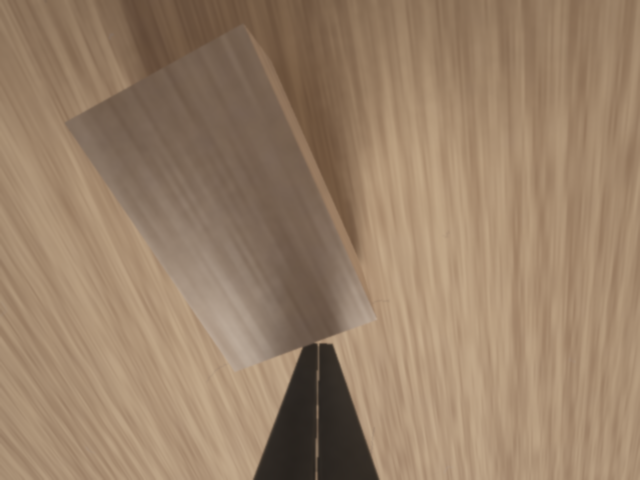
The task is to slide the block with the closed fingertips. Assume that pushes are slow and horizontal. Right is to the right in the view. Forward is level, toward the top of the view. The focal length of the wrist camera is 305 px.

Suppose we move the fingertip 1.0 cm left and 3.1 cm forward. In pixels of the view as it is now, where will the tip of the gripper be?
(281, 274)

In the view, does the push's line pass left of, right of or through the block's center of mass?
Through it

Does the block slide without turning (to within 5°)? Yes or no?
Yes

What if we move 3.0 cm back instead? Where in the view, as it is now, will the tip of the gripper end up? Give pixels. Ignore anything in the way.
(318, 433)

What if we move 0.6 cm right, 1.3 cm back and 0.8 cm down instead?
(334, 377)

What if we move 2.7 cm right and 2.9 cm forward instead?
(417, 280)
